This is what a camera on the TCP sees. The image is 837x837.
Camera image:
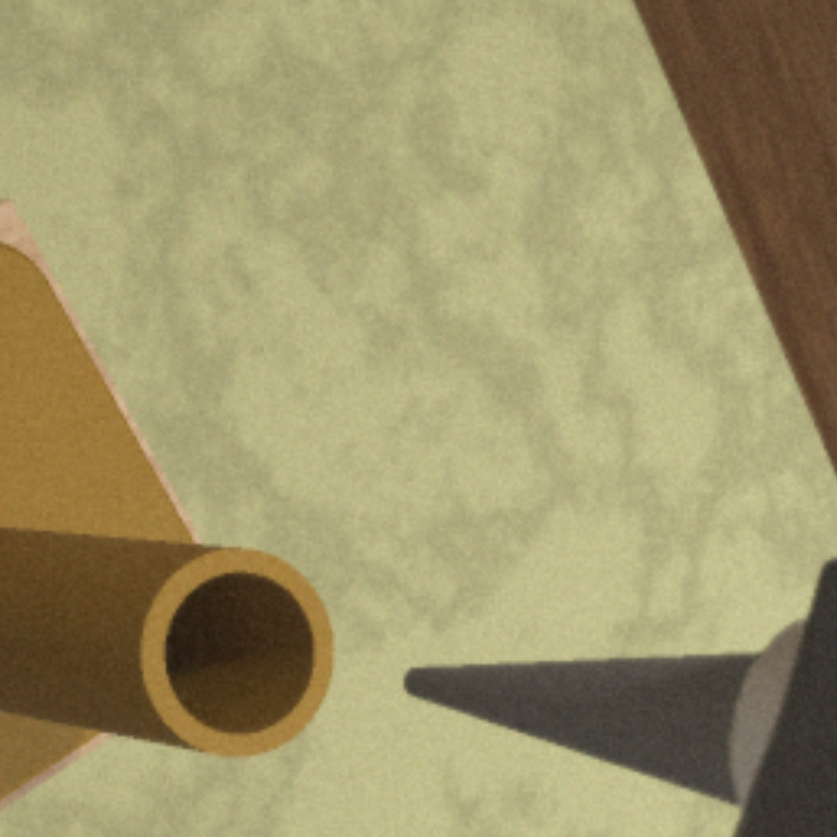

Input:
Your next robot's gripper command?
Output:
It's lined up and straight, so slide it straight in.
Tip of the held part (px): x=415, y=681
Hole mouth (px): x=242, y=653
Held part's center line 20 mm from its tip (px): x=595, y=707
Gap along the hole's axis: 23.2 mm
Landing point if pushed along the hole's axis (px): x=239, y=656
